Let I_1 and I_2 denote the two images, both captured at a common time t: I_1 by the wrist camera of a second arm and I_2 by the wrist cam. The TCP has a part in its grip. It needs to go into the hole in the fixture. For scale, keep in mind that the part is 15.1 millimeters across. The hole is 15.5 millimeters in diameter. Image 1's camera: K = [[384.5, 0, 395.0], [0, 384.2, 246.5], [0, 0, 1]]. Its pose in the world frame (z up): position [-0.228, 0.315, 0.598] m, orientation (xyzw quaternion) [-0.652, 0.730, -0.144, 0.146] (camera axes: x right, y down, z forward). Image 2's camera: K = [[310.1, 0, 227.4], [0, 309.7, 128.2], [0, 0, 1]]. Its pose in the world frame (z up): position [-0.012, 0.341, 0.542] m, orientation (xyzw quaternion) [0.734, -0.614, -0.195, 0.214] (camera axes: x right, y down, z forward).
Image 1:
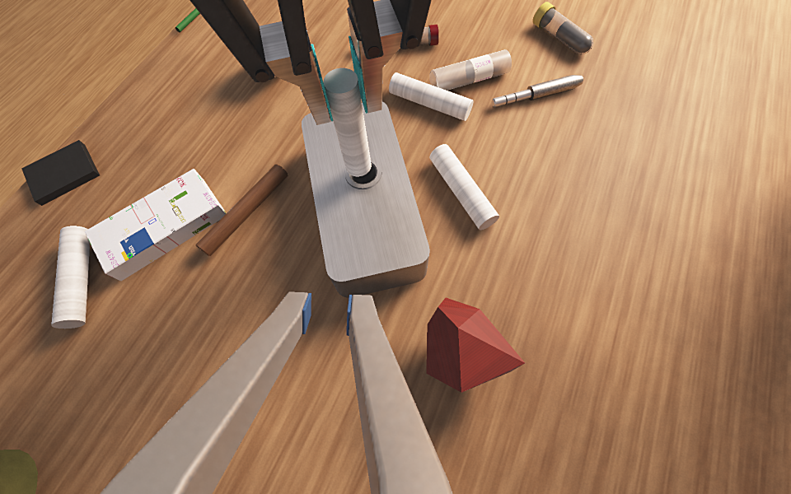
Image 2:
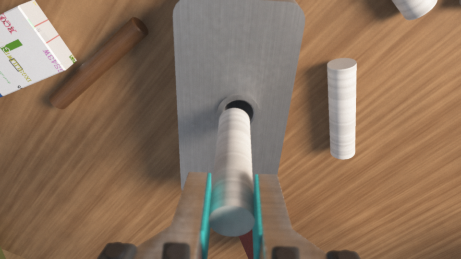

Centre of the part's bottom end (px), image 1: [358, 165]
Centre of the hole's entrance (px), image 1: [363, 172]
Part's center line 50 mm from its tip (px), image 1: [344, 101]
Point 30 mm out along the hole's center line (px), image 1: [357, 139]
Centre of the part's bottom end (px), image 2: [234, 121]
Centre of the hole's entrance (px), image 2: [238, 114]
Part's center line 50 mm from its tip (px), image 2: [232, 195]
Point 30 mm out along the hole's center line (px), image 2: [238, 149]
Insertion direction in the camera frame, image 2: [0.02, -0.55, 0.83]
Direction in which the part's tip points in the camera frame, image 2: [0.03, -0.55, 0.84]
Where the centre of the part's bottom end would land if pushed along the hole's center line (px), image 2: [234, 113]
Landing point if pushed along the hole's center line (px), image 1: [359, 172]
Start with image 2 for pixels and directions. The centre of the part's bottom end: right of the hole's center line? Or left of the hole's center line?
Left
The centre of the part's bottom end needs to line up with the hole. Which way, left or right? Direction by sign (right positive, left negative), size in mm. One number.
2.0
